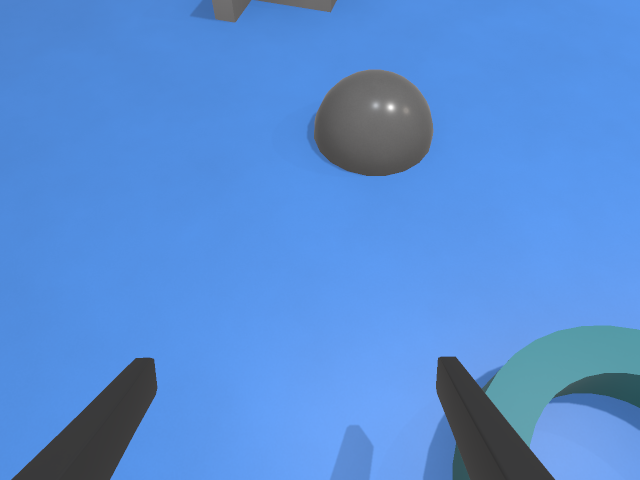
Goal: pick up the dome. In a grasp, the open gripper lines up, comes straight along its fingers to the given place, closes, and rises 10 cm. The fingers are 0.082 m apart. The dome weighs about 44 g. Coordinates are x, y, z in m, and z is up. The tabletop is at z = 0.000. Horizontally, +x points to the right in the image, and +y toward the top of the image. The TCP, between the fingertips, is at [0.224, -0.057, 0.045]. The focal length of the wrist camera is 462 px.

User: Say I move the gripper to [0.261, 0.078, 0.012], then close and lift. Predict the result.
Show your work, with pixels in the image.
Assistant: Open fingertips: [298, 135] and [457, 135]
Their height above the table: 0.012 m
Way in: clear.
The fingers overlap it by 0.013 m from their tips.
They meet a corner or a slope.
That's too steep for friction to hold.
Answer: It slips out of the fingers as they lift.

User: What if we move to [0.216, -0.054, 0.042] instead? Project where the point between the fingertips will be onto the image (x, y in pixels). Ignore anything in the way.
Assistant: [268, 365]

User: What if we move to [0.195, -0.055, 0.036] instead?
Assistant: [205, 377]

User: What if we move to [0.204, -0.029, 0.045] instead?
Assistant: [237, 287]
